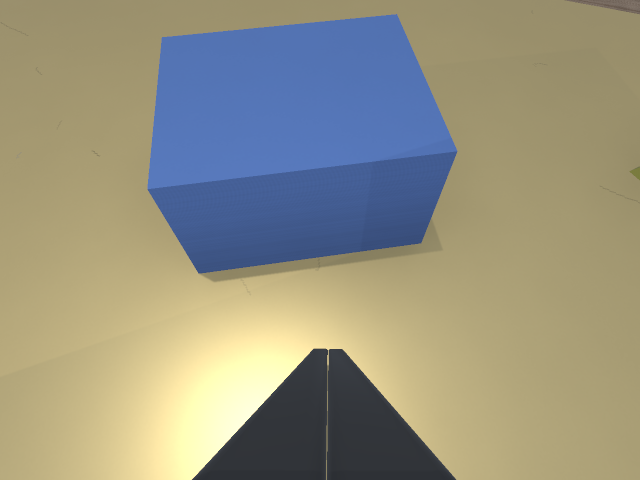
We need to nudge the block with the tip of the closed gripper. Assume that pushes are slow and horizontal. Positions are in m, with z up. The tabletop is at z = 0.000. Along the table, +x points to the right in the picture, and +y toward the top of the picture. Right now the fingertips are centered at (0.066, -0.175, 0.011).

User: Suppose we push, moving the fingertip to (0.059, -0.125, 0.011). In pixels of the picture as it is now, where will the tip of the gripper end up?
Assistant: (304, 213)

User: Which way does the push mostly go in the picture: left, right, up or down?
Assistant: up

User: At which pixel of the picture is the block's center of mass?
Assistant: (297, 144)

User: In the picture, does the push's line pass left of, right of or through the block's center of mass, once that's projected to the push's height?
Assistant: Through it

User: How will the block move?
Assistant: It slides along with almost no turn.
